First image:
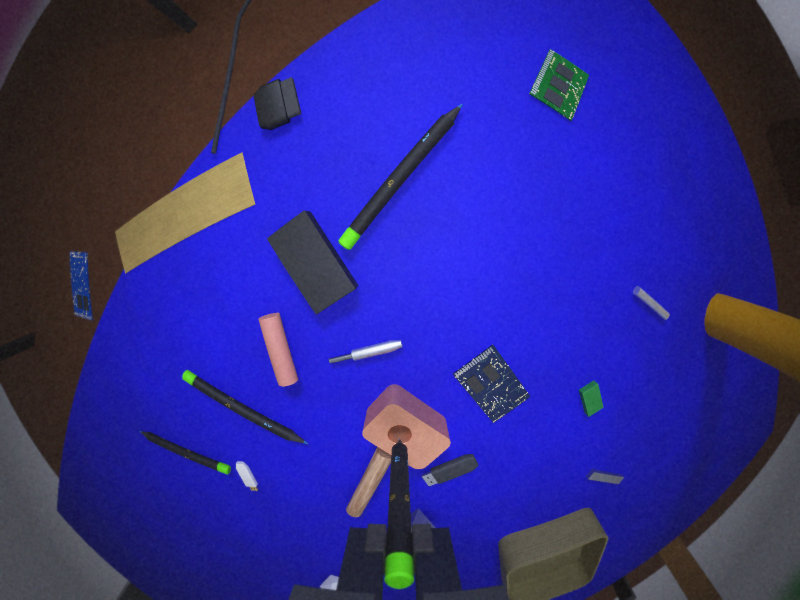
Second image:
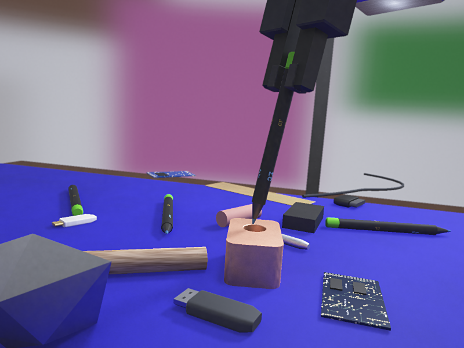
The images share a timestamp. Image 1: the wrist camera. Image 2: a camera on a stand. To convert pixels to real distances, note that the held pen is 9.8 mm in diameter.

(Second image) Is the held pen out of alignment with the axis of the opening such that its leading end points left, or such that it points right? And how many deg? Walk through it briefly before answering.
Leading end at [253, 224]
50 mm back along its center line: [270, 154]
If it were straight, that would be at [258, 152]
The difference has a component of 12.9 px right
At about 1.48 px/mm, that's 12.9 / 1.48 = 8.7 mm
Its tail end leans asin(8.7 / 50) = 10° that way, so its leading end points left
=> 10 deg left
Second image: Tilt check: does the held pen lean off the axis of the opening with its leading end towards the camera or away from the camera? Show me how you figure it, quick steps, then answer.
If it were straight, the held pen would be seen about 73° from end-on
It's seen about 80° from end-on
Its tail end leans 80 - 73 = 7° away from the camera, so its leading end points towards the camera
=> towards
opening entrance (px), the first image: [399, 434]
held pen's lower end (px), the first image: [399, 439]
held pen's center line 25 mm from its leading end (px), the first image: [399, 457]
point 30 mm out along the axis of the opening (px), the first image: [398, 464]
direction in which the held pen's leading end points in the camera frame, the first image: [0.00, 0.00, 1.00]
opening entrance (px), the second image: [254, 227]
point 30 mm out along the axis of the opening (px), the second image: [257, 185]
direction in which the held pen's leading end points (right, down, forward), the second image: [-0.24, 0.97, 0.05]
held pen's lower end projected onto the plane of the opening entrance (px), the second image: [252, 228]
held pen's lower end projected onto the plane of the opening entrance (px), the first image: [399, 436]
